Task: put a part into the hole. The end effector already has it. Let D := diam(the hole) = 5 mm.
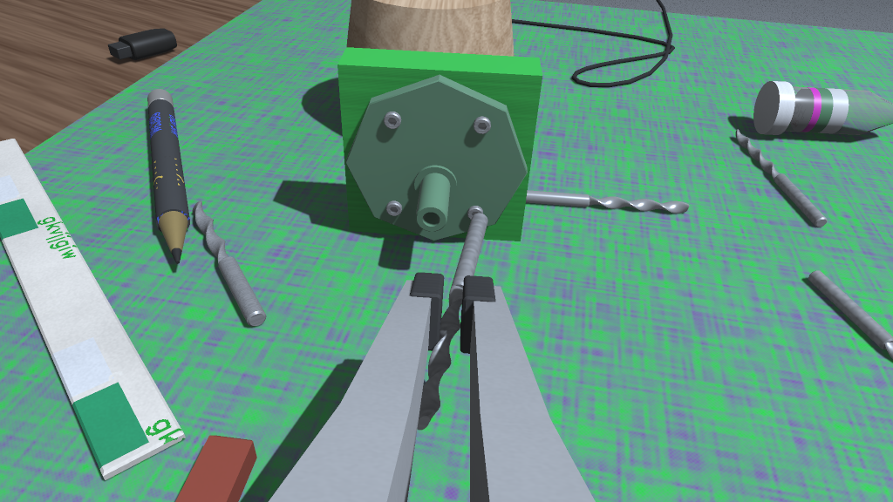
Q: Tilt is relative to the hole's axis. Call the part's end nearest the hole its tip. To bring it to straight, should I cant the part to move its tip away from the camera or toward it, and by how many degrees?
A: Tip toward the camera, 3°

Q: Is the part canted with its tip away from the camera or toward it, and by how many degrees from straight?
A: Tip away from the camera, 3°

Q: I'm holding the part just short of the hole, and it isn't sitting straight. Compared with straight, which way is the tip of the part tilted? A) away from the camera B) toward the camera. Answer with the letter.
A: A

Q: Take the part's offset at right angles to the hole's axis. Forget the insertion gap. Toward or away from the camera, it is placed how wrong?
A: Too much toward the camera

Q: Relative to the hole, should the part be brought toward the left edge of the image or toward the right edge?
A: It should be brought toward the left edge.

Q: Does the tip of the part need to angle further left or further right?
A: Further left

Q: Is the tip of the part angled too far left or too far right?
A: Too far right
